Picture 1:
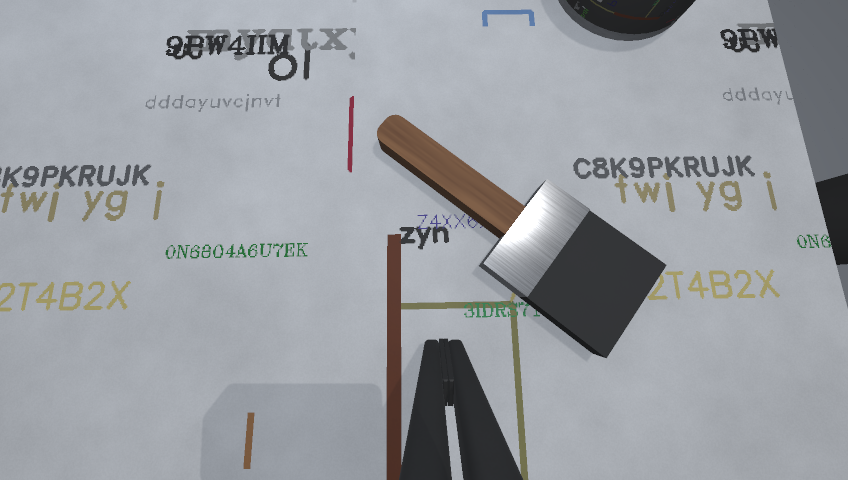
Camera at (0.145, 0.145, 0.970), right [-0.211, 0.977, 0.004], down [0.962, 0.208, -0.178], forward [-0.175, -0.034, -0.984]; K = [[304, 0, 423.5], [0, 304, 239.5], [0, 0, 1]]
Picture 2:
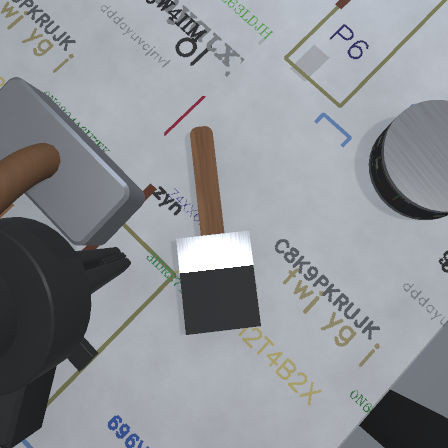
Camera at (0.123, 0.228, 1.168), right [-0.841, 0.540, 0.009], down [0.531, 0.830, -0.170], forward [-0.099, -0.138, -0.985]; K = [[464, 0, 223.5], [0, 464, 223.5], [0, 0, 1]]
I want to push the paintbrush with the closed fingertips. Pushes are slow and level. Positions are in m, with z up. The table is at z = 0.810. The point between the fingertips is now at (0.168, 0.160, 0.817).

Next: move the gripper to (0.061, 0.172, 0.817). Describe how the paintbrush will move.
It slides, and turns clockwise by about 45° (seen from above).

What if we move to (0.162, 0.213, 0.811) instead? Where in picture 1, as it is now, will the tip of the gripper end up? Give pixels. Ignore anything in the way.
(550, 358)
